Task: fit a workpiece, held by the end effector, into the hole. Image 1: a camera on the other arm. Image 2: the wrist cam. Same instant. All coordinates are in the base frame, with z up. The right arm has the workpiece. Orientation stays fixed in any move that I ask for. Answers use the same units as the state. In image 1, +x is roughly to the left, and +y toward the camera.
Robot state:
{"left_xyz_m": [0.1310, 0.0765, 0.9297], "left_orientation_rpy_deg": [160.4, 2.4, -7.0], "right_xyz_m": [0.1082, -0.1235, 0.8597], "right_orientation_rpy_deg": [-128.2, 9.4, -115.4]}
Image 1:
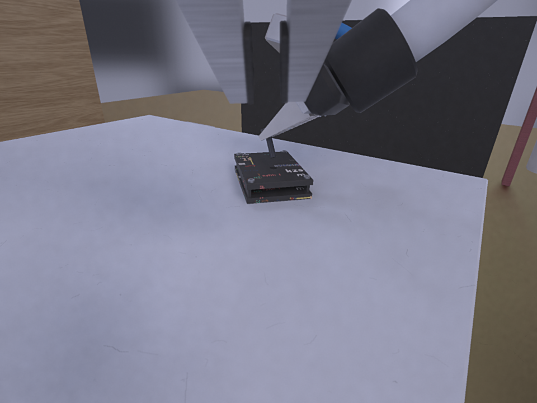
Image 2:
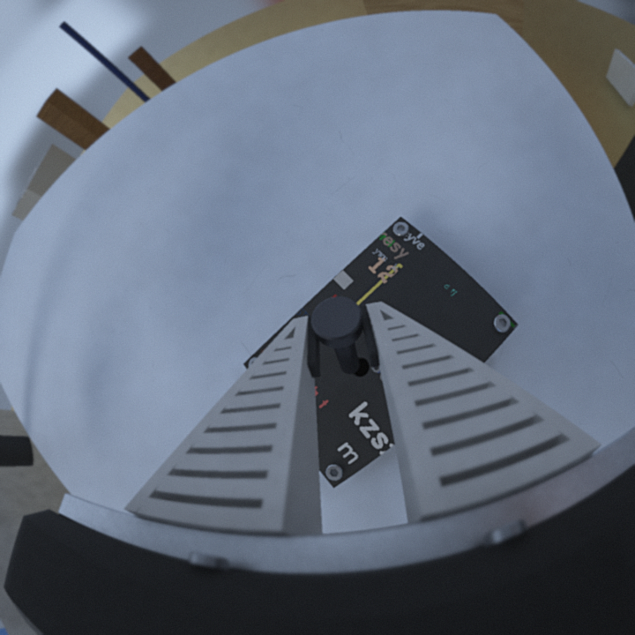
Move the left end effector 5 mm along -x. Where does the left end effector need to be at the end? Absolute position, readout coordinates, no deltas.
[0.1260, 0.0765, 0.9297]
